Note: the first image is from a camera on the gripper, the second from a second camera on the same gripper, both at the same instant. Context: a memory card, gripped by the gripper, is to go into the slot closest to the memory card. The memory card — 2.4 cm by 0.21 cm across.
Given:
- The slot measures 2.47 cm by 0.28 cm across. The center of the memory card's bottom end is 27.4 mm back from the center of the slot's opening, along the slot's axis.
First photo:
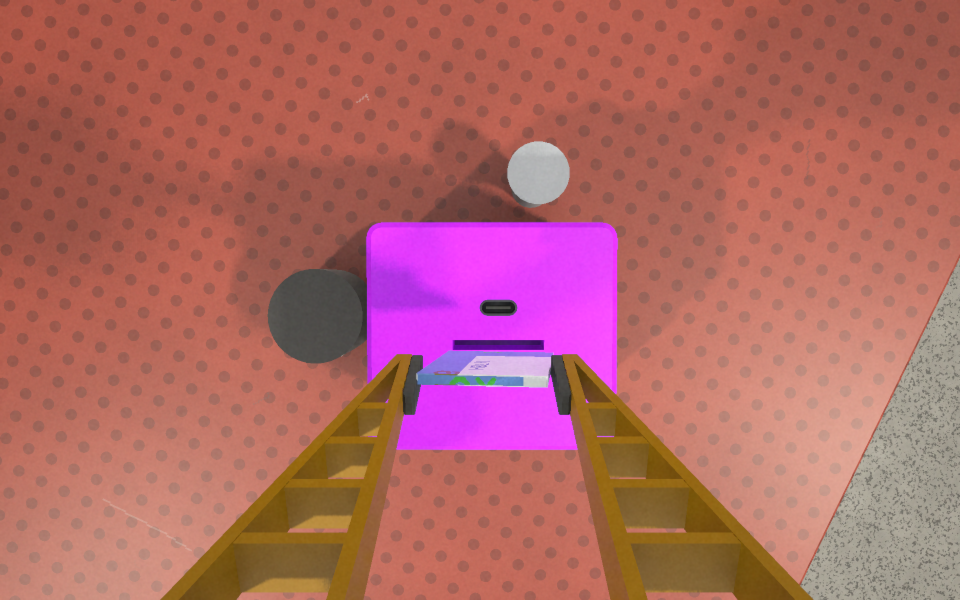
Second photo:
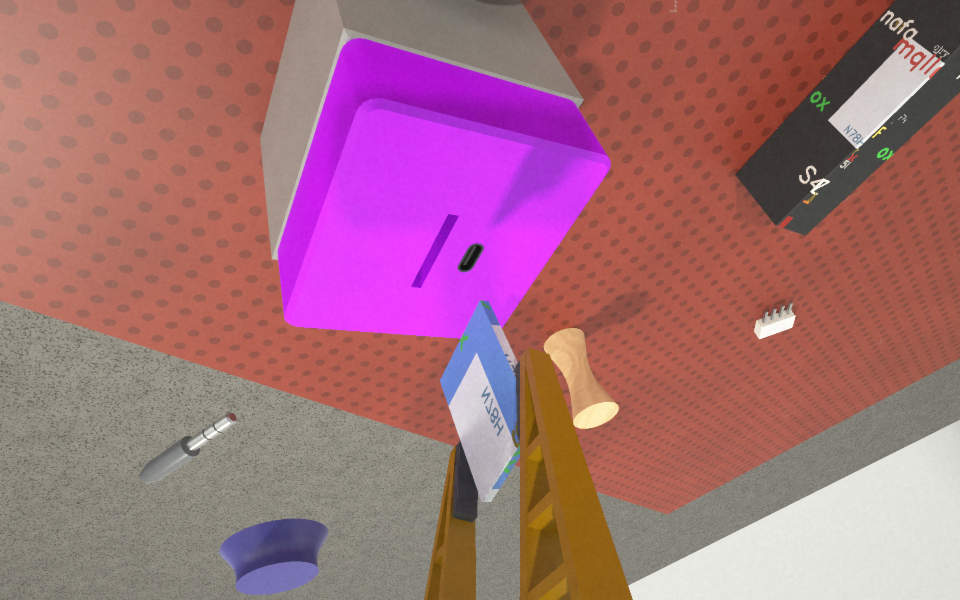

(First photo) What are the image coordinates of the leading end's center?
(500, 355)

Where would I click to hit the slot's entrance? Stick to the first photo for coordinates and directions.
(498, 344)

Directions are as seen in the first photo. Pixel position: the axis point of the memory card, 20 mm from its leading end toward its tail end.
(489, 369)

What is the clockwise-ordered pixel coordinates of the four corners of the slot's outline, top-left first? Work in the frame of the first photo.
(452, 339), (544, 339), (544, 350), (452, 350)

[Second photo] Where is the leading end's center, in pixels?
(463, 341)

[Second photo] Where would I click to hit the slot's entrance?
(433, 252)

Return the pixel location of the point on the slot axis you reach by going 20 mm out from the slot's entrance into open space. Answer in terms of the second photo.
(453, 315)

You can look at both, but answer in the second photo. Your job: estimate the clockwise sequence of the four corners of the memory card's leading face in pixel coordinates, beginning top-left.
(479, 299), (488, 300), (447, 380), (439, 380)

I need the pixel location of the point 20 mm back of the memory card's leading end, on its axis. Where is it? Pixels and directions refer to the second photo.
(491, 413)

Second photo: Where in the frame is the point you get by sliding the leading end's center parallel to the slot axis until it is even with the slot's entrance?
(435, 253)

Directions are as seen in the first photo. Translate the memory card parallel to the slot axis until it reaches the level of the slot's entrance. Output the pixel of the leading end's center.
(498, 343)

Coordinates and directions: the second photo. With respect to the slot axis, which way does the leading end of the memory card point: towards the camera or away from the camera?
Away

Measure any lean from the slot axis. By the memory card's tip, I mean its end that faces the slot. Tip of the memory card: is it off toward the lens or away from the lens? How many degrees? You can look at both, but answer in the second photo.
Away from the lens, 7°

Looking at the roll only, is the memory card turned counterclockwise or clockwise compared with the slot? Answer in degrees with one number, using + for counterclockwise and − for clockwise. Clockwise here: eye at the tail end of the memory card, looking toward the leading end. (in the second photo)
0

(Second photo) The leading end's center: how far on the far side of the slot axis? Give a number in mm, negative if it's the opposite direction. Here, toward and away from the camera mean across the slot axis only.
0

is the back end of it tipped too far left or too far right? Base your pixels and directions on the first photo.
left

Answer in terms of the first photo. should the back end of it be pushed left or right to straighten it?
right
